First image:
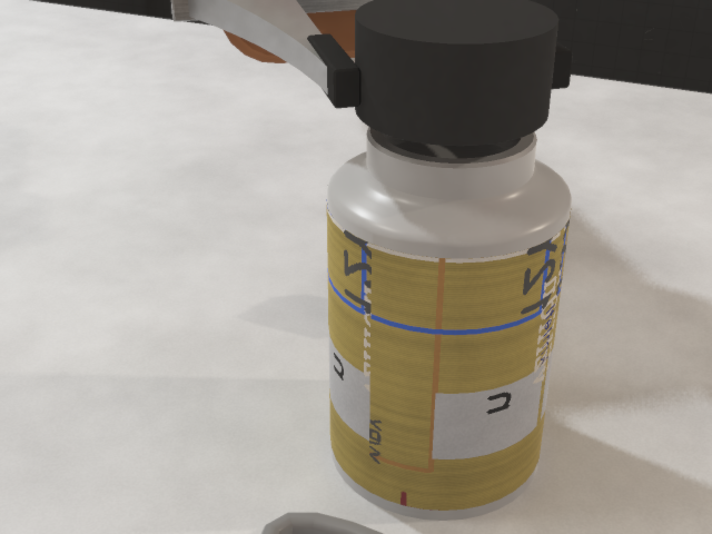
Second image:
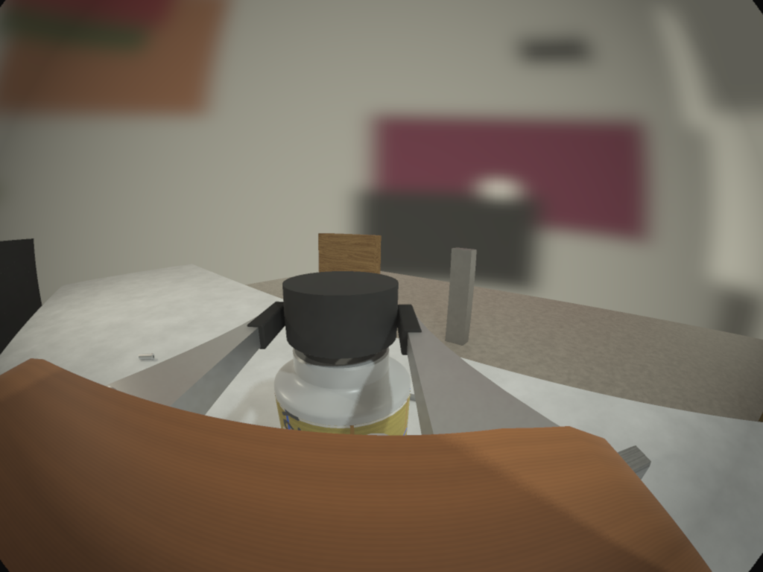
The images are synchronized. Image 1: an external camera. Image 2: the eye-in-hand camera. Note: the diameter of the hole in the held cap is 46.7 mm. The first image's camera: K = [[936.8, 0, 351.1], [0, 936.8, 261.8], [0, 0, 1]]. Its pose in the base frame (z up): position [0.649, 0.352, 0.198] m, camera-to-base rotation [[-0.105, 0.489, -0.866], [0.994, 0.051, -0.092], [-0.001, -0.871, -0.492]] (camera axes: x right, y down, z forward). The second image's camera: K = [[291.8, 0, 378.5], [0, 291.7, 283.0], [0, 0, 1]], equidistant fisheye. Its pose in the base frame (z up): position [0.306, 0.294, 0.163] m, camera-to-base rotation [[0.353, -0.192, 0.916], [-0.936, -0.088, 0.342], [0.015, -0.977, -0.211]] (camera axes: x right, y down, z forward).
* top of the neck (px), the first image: (451, 131)
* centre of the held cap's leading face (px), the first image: (450, 109)
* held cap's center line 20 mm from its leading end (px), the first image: (454, 33)
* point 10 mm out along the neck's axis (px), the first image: (453, 94)
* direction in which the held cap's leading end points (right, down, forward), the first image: [0.00, 0.87, 0.49]
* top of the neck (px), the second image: (340, 346)
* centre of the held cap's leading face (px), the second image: (341, 334)
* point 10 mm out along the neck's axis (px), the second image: (340, 325)
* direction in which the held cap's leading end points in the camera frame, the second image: [-0.02, 0.98, 0.21]
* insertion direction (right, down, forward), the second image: [-0.02, 0.98, 0.21]
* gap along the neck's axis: 6.0 mm
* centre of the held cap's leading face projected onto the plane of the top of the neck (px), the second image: (341, 346)
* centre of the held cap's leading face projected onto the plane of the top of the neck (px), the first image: (449, 131)
